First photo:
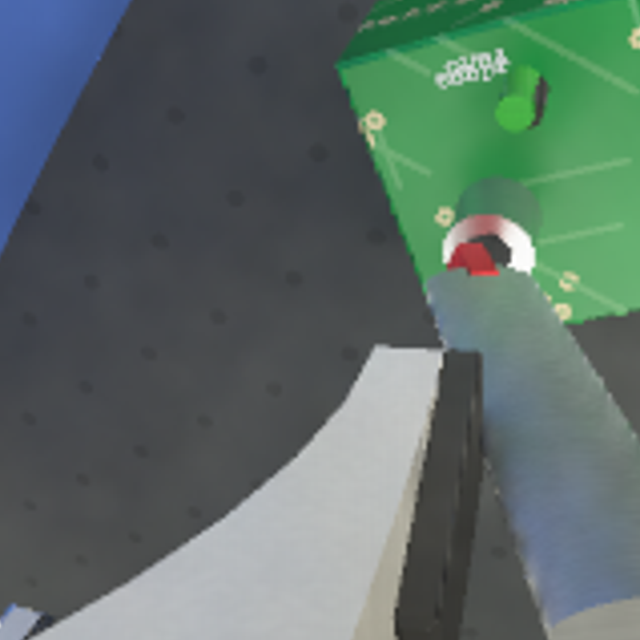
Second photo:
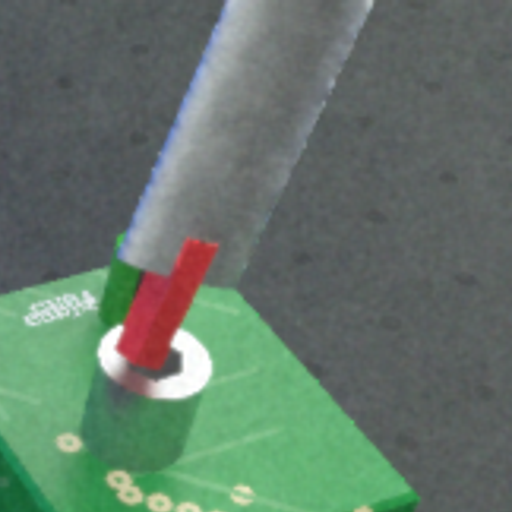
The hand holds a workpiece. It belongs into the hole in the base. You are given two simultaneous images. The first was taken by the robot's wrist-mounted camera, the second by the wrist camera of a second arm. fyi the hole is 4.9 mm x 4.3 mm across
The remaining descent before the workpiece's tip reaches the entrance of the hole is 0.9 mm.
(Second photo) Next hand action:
Swing the workpiece's back end 8° left and 20° toward the camera, pivoting on its tip. Twist it 18° counterclockwise, as seen from its back end. Move the workpiece 1 mm right and 1 mm away from the camera. Then slide it straight in.
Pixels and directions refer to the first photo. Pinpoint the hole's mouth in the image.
[488, 254]
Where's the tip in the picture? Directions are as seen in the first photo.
[469, 263]
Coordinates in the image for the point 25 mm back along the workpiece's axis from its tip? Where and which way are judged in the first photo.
[515, 355]
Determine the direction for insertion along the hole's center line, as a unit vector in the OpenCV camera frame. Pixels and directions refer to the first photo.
[0.09, -0.61, 0.78]
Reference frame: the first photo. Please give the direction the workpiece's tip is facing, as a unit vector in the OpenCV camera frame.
[-0.19, -0.39, 0.90]
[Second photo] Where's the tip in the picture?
[138, 355]
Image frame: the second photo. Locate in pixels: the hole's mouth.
[155, 359]
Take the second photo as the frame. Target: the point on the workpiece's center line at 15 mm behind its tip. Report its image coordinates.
[227, 160]
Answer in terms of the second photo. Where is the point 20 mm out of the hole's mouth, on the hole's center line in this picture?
[226, 123]
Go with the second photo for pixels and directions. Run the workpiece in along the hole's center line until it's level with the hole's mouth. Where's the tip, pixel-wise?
[135, 365]
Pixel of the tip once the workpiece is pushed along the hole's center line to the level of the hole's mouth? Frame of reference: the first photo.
[470, 258]
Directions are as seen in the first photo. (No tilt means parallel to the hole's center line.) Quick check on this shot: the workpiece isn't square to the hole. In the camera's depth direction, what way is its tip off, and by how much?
Away from the camera, 18°
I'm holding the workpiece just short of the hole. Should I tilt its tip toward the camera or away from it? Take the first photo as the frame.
Toward the camera.
